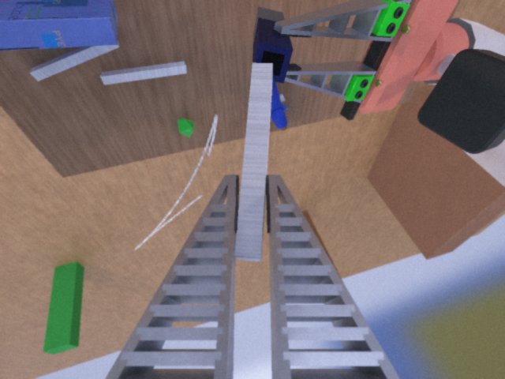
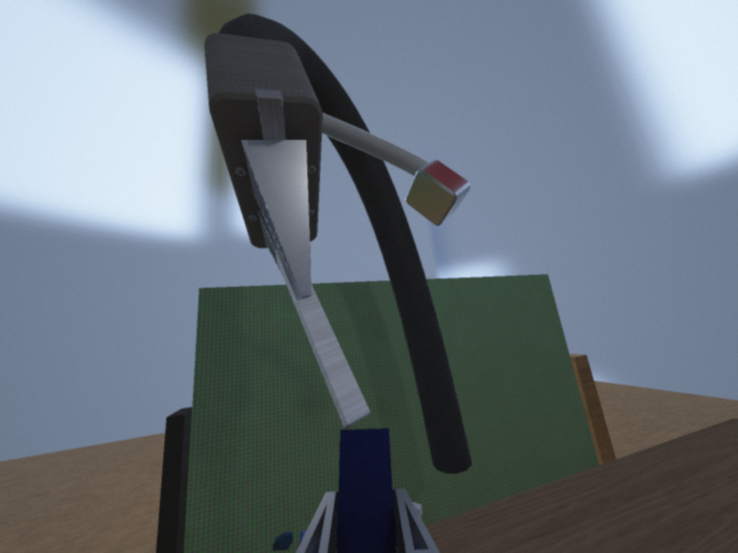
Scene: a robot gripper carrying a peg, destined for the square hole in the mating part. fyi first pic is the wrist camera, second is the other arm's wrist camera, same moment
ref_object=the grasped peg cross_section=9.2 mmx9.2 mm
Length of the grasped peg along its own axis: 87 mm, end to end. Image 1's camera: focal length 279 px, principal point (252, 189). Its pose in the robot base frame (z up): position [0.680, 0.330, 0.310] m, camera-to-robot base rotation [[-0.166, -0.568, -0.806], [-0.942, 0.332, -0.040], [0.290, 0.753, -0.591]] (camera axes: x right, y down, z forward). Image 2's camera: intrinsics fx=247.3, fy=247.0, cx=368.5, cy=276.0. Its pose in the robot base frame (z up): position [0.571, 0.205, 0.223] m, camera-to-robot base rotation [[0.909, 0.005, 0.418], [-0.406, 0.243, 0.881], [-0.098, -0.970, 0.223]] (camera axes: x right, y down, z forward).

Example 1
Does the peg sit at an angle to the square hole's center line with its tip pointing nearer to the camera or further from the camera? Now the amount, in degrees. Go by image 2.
1° further
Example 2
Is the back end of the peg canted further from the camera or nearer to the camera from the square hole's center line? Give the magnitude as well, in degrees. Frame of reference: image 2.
1° nearer
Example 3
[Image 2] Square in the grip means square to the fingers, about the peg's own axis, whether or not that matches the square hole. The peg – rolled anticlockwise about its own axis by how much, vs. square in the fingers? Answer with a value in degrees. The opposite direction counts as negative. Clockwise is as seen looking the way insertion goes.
4
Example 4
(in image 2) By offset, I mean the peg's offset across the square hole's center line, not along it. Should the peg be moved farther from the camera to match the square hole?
No
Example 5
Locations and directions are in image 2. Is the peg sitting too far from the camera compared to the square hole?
Yes
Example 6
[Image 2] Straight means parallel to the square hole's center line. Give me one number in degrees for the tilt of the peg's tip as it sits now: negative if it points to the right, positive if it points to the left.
-26°
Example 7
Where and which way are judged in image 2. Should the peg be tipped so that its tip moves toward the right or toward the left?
Its tip should move toward the left.
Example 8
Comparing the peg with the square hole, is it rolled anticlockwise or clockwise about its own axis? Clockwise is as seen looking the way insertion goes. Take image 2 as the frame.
anticlockwise
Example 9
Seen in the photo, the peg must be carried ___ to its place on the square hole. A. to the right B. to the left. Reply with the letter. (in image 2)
A
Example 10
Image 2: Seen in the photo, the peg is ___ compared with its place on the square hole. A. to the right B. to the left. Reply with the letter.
B
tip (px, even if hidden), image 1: (262, 69)
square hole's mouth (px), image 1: (271, 63)
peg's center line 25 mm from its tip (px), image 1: (259, 114)
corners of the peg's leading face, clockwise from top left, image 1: (253, 62), (271, 63), (271, 76), (254, 75)
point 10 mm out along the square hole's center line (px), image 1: (272, 72)
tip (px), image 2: (357, 421)
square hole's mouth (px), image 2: (364, 429)
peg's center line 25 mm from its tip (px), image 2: (331, 360)
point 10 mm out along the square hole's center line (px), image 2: (364, 397)
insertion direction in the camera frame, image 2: [0.03, 0.85, -0.53]
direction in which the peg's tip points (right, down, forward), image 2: [0.46, 0.77, -0.44]
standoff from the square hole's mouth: 2.5 mm
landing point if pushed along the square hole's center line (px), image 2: (357, 429)
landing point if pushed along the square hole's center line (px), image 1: (262, 67)
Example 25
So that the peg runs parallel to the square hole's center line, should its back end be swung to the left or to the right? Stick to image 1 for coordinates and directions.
right
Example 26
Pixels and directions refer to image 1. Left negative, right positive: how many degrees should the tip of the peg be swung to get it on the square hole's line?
-6°
